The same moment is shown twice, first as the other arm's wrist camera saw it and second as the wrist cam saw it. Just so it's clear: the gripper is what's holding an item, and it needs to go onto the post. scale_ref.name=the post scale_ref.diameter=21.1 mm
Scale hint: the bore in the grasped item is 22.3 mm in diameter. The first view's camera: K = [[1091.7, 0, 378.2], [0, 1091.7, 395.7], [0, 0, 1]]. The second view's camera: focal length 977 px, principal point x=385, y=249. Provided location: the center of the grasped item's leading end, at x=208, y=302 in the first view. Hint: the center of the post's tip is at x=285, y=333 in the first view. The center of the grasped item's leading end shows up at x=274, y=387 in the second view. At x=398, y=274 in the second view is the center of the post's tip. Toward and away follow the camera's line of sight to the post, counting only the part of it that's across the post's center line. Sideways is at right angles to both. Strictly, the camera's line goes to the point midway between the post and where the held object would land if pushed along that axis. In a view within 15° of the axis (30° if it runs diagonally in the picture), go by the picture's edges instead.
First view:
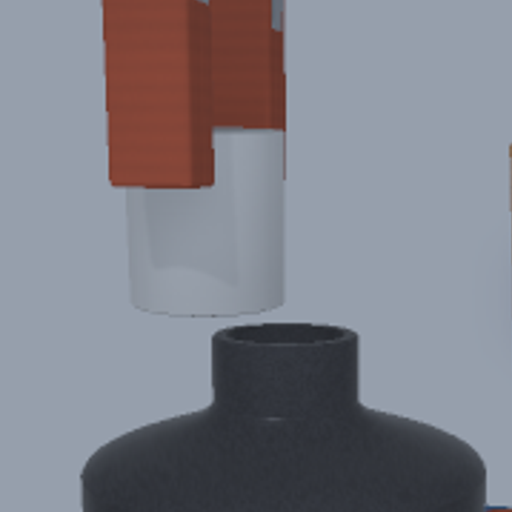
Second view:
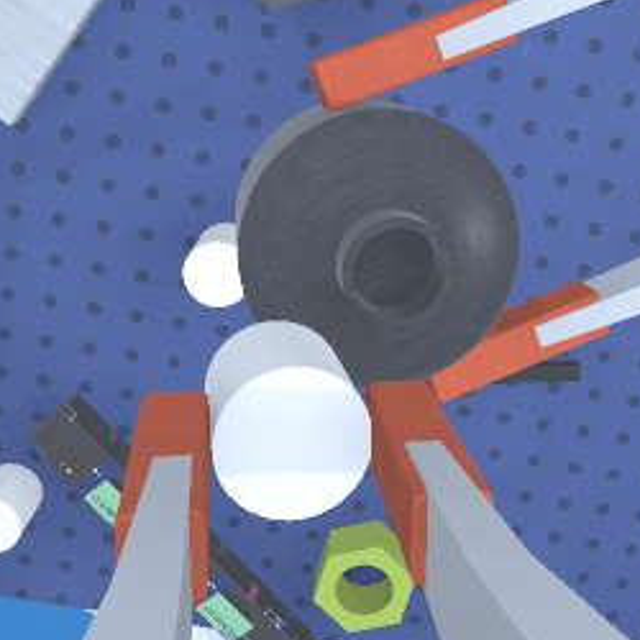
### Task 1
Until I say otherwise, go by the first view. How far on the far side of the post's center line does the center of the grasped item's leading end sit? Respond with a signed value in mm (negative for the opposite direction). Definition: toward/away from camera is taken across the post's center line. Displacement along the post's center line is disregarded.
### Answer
28.6

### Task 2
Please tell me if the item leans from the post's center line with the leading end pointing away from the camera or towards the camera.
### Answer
Away
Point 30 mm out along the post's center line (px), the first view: x=284, y=117
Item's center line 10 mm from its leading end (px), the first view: x=207, y=242
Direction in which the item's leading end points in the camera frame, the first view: [-0.02, 0.96, 0.27]
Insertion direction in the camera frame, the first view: [-0.01, 0.98, 0.21]
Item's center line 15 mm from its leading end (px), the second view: x=284, y=415
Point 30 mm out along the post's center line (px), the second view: x=432, y=319
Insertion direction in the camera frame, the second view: [-0.16, -0.21, 0.96]
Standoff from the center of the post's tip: 0.9 mm
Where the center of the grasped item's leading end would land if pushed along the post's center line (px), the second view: x=274, y=385
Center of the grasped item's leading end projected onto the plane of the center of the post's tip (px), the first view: x=208, y=307
